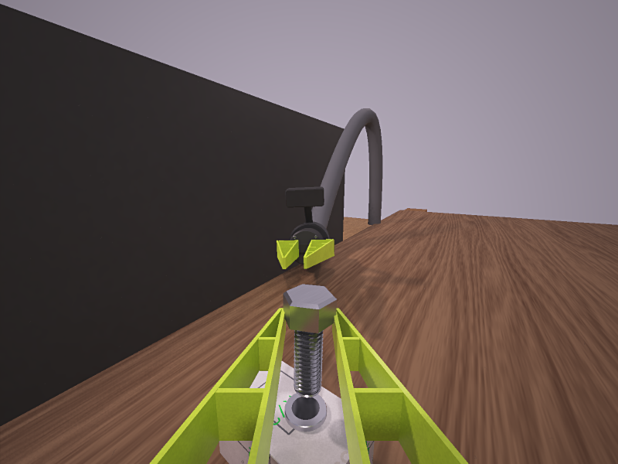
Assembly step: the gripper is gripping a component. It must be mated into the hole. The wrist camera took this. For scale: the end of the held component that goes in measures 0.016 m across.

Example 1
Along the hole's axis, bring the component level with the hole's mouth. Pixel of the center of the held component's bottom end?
[307, 410]

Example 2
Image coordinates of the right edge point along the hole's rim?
[319, 407]

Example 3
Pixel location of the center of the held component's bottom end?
[307, 387]

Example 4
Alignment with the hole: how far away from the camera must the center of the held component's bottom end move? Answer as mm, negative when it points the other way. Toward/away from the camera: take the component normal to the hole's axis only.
2

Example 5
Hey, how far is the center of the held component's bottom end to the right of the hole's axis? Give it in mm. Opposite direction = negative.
1

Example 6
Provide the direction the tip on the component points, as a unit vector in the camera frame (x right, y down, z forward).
[-0.02, 0.98, 0.21]

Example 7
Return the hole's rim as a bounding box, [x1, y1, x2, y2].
[291, 395, 319, 419]

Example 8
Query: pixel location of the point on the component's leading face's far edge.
[307, 377]

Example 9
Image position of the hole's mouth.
[305, 407]

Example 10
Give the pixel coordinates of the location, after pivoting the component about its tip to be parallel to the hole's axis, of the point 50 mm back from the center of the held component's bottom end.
[307, 306]

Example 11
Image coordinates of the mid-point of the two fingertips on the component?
[308, 318]

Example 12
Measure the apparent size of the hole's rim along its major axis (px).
28 px

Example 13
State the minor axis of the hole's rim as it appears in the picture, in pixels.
24 px
